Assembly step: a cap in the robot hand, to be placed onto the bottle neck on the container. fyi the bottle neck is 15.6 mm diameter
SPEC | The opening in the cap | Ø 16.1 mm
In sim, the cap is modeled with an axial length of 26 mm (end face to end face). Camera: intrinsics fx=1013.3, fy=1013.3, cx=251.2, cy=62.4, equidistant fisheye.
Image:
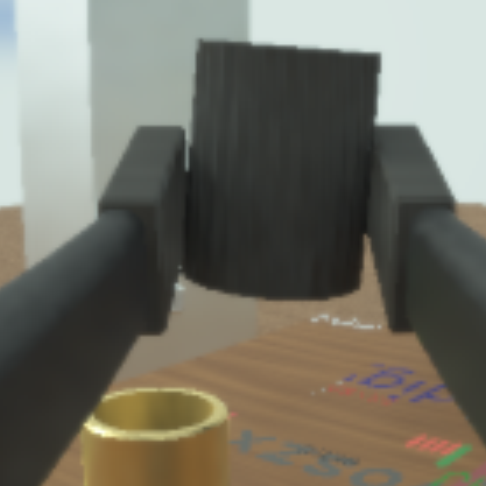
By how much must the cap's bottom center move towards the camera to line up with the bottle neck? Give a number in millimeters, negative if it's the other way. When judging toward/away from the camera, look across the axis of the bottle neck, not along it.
+12

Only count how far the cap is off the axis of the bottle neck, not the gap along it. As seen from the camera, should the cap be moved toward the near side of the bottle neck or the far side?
near
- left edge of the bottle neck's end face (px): (80, 411)

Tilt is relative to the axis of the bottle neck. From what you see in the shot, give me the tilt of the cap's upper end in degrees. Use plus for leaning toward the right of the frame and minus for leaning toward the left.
6°
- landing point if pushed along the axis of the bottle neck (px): (273, 370)
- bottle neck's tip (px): (153, 410)
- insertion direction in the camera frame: [0.02, 1.00, 0.01]
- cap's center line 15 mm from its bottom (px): (281, 147)
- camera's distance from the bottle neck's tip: 10.8 cm
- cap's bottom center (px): (271, 277)
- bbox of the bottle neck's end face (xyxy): [79, 386, 227, 437]
